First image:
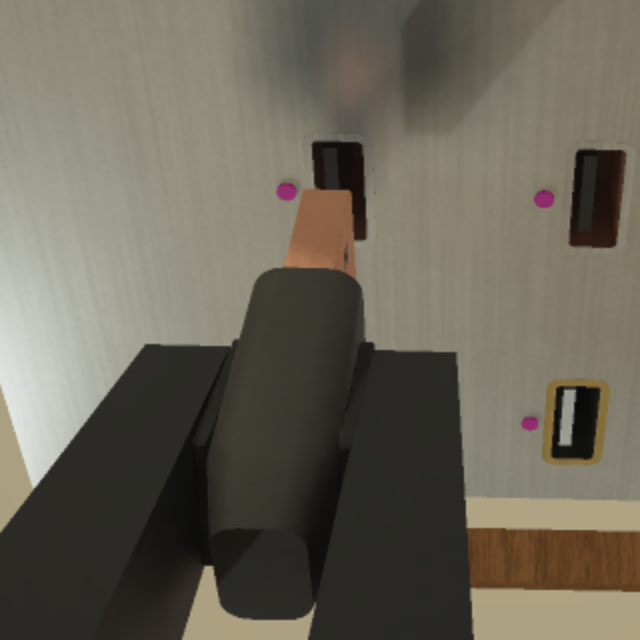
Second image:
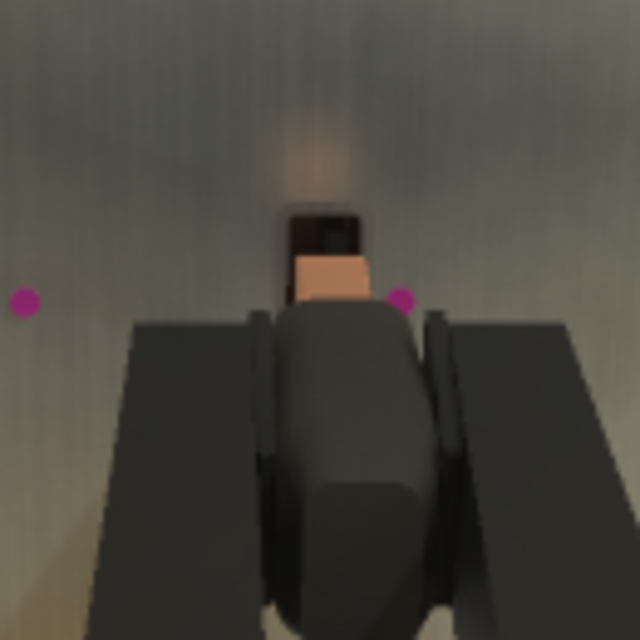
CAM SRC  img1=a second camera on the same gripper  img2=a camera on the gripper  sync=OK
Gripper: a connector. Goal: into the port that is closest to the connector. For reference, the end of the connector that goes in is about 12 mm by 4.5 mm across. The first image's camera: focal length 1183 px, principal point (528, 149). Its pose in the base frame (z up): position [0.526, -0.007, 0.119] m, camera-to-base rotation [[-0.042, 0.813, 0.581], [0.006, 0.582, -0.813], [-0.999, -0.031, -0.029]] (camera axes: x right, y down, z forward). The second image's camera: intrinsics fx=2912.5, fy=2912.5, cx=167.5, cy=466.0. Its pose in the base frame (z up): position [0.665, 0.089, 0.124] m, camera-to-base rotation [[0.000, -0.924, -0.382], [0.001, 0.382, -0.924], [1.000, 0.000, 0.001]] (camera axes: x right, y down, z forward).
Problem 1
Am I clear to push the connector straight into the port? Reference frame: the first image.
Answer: Yes. It's lined up and straight, so slide it straight in.

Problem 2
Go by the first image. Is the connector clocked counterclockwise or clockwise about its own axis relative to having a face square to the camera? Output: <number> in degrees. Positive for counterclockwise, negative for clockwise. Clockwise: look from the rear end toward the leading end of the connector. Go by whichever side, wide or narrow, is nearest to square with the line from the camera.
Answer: +12

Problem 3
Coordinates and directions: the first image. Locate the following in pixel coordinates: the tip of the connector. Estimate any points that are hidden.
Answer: (330, 238)

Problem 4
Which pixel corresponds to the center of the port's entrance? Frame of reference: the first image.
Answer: (340, 192)

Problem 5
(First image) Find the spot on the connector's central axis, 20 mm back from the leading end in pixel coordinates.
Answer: (298, 395)

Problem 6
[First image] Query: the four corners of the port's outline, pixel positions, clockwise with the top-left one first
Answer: (311, 140), (362, 141), (367, 240), (318, 239)

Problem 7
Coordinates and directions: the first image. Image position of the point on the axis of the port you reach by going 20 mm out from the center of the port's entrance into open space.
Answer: (311, 333)

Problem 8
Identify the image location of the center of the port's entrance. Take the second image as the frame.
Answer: (323, 301)

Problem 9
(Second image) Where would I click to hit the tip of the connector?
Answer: (328, 340)

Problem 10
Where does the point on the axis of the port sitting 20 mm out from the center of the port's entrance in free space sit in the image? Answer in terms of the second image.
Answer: (338, 406)

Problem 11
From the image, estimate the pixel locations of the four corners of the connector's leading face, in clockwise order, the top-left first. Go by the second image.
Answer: (296, 254), (364, 254), (359, 423), (293, 423)

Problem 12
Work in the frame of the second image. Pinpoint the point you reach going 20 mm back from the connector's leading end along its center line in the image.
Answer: (345, 453)

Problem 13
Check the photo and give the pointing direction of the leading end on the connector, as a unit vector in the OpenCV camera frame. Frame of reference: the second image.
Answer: [0.00, -0.38, 0.92]

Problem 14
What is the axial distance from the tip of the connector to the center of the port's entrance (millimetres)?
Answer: 7.4

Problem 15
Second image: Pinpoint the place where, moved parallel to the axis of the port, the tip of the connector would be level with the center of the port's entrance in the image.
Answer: (322, 303)

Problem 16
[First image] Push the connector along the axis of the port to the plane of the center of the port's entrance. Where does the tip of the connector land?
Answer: (340, 190)
